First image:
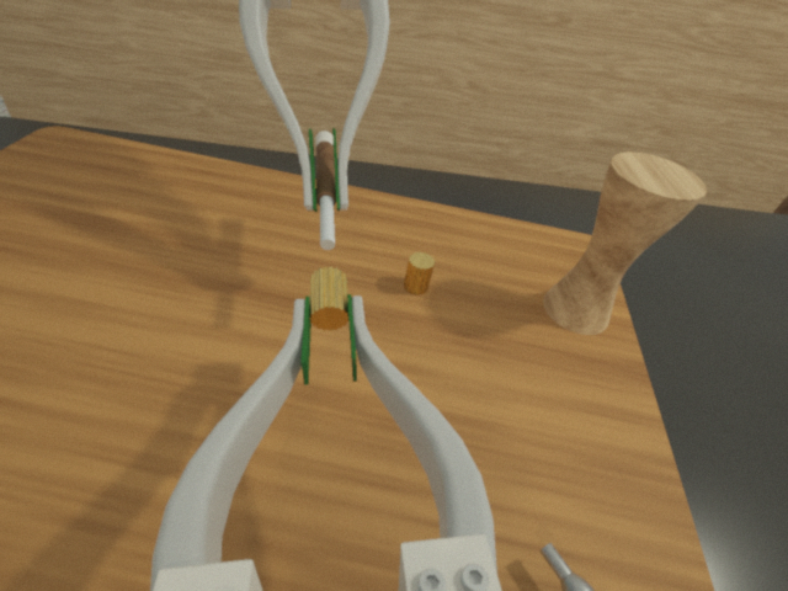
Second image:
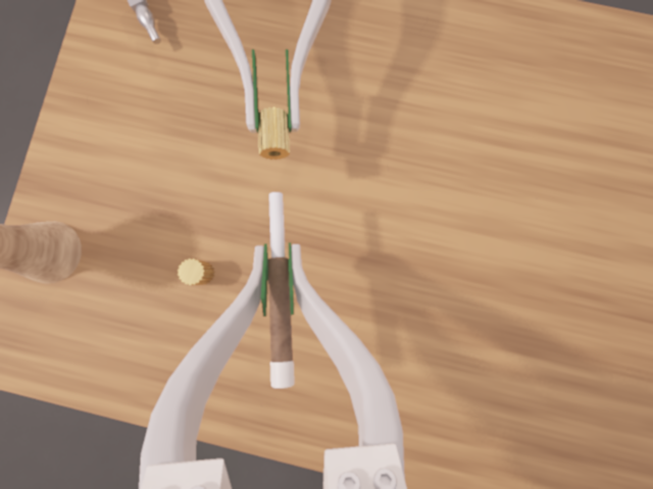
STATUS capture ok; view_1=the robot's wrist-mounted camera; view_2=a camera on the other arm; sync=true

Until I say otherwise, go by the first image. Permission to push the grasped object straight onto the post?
Yes. It's lined up and straight, so push it straight on.
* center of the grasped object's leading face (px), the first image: (328, 279)
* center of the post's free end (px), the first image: (327, 244)
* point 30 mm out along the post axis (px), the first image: (329, 297)
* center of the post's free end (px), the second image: (276, 194)
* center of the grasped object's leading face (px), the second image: (274, 153)
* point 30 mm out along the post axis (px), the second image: (273, 135)
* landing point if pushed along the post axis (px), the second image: (276, 194)
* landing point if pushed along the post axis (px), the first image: (327, 244)

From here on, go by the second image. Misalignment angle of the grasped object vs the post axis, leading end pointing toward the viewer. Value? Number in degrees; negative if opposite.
0

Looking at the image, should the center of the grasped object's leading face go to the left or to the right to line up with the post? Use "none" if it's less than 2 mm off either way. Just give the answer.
none
